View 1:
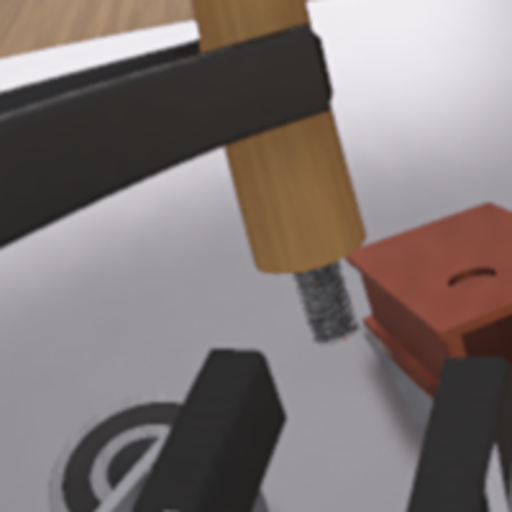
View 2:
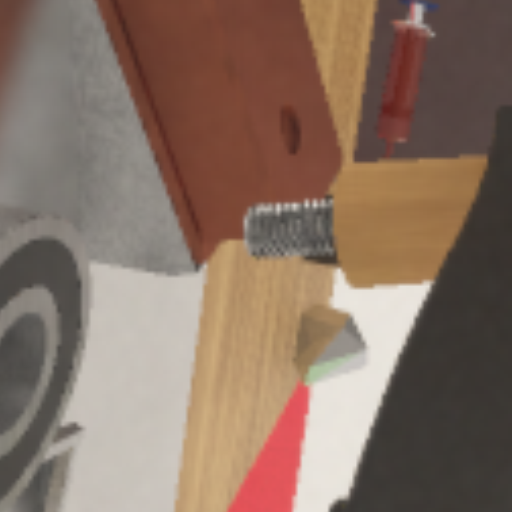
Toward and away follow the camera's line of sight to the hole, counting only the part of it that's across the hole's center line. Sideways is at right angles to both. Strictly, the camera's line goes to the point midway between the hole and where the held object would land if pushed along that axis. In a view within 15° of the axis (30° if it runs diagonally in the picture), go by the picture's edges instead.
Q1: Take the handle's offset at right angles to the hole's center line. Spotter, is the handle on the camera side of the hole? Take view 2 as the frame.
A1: Yes
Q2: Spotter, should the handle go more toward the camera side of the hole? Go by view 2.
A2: No
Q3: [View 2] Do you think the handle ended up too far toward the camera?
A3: Yes
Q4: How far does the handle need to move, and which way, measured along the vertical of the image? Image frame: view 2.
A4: 19.0 mm toward the top
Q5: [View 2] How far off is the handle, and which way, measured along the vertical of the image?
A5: 19.0 mm toward the bottom
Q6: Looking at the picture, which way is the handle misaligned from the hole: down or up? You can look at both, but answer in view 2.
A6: Down
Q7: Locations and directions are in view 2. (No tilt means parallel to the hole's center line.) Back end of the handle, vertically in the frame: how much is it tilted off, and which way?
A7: 2°, down
